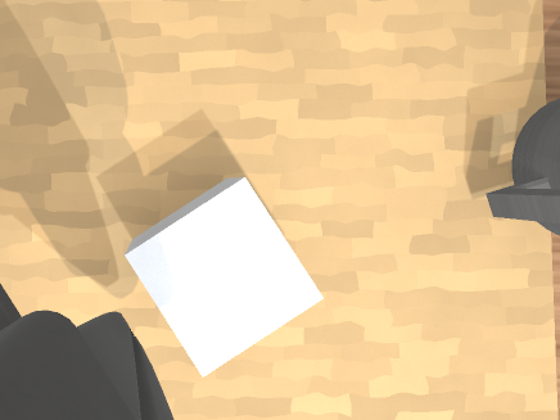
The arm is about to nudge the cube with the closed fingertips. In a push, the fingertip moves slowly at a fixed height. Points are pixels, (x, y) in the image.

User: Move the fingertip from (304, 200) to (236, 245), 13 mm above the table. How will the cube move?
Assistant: It slides along with almost no turn.
